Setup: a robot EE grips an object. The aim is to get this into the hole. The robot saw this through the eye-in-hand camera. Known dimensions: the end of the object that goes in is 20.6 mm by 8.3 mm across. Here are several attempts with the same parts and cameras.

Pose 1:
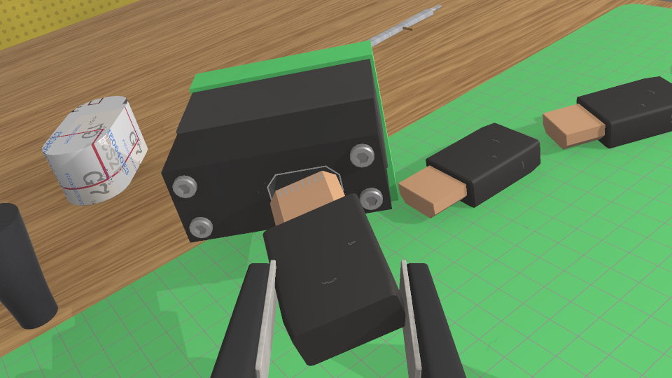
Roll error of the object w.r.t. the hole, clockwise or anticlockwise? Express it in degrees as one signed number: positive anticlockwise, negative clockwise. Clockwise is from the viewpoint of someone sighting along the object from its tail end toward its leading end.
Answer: 8
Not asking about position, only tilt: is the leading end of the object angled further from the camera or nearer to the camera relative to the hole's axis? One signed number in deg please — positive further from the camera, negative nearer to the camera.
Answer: -2
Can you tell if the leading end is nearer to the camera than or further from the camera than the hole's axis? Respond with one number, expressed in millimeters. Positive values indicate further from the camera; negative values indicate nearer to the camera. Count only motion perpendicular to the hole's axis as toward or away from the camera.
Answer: 0.2
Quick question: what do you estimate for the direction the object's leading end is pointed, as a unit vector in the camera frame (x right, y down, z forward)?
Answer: [-0.24, -0.58, 0.77]

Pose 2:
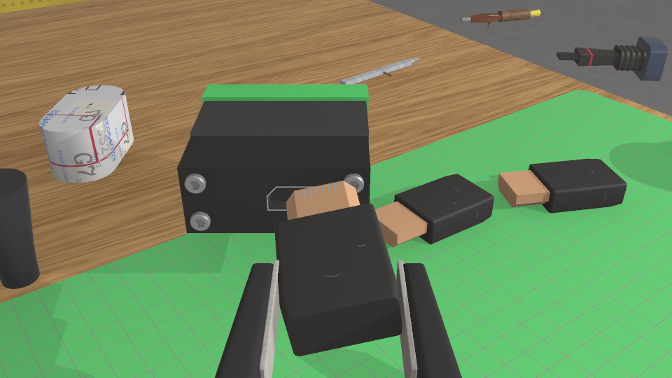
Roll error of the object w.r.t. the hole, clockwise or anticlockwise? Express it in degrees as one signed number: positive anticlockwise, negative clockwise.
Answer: 10
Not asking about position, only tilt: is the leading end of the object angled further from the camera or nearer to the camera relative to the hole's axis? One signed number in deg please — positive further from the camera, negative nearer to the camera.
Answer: 0
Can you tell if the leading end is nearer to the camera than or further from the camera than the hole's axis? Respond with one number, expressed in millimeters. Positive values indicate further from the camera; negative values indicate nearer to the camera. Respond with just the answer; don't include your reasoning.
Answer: -16.6
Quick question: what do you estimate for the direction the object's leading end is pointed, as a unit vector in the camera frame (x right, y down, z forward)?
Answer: [-0.12, -0.53, 0.84]
